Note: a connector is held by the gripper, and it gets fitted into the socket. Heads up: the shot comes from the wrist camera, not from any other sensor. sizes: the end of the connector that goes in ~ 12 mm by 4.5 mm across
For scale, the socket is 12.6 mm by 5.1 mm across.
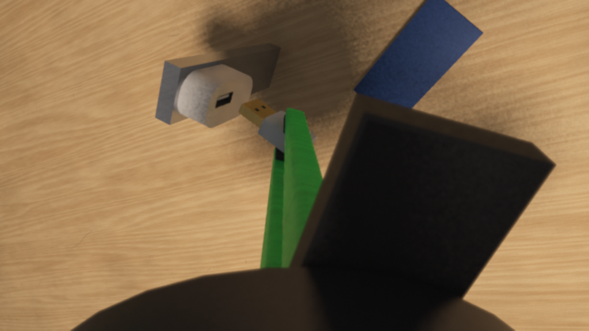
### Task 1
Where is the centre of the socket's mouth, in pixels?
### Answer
(224, 99)

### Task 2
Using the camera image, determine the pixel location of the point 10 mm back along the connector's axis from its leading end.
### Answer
(266, 118)

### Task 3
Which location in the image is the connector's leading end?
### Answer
(247, 105)

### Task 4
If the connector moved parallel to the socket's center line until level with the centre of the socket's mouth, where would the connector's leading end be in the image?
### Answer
(224, 94)

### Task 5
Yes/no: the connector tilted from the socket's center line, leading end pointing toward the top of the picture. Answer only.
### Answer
Yes

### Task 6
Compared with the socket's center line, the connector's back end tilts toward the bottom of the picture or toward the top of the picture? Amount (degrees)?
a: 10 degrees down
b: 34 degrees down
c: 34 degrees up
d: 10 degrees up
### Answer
a

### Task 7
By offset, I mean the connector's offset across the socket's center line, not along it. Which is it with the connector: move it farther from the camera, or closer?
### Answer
Move it farther from the camera, 1.7 mm.

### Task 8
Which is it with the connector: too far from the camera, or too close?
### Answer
Too close to the camera, 1.7 mm.

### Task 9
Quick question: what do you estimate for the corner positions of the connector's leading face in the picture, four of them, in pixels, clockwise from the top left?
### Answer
(241, 103), (257, 98), (253, 106), (237, 112)
